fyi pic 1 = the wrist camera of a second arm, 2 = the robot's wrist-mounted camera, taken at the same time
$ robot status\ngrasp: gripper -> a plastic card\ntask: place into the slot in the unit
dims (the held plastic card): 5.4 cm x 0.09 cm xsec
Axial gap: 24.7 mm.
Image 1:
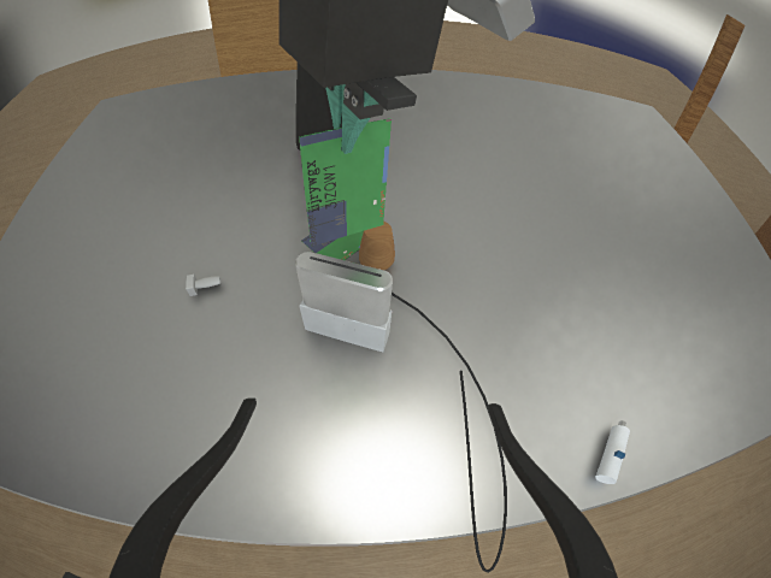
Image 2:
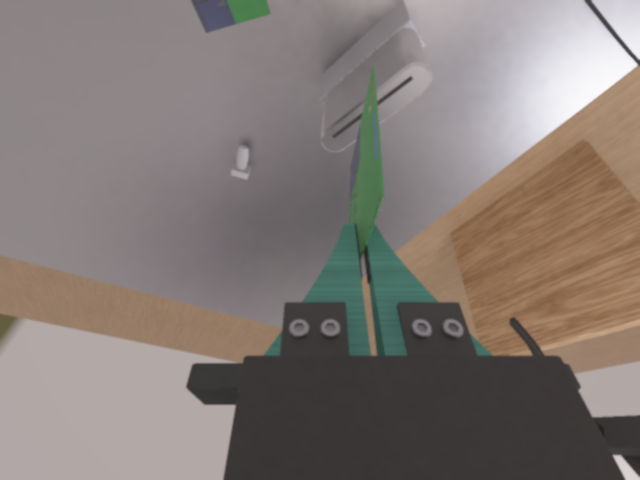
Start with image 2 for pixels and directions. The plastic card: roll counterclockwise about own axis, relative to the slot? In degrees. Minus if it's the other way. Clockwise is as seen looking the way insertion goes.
41
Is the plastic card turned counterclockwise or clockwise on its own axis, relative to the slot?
counterclockwise
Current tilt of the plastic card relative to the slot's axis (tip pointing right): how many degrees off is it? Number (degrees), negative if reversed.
1
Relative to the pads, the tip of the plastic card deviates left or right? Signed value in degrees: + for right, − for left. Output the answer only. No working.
5
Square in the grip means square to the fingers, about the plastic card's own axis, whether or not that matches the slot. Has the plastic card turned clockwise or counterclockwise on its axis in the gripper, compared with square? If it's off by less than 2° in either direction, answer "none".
clockwise
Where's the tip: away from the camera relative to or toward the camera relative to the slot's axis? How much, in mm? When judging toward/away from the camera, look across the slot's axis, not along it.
toward, 7.2 mm
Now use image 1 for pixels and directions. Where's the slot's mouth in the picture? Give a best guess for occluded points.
(344, 266)
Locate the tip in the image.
(348, 235)
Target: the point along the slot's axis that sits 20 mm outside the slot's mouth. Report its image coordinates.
(343, 248)
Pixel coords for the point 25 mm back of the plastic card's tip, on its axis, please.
(347, 208)
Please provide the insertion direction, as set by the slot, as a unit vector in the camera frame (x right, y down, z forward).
[-0.05, 0.57, 0.82]
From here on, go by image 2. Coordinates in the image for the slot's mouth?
(369, 109)
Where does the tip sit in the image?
(361, 122)
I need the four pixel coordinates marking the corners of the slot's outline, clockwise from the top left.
(331, 135), (410, 75), (413, 79), (334, 138)
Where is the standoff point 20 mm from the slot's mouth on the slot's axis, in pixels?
(370, 128)
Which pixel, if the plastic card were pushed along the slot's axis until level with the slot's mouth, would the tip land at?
(360, 98)
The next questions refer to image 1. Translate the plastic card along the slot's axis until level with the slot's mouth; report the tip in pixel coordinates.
(348, 257)
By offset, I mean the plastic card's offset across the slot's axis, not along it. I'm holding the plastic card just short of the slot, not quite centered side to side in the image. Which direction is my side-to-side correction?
Leftward.
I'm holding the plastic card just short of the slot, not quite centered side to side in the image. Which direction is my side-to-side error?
Rightward.
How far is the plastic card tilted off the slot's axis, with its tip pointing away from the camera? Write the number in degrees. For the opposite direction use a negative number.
-1
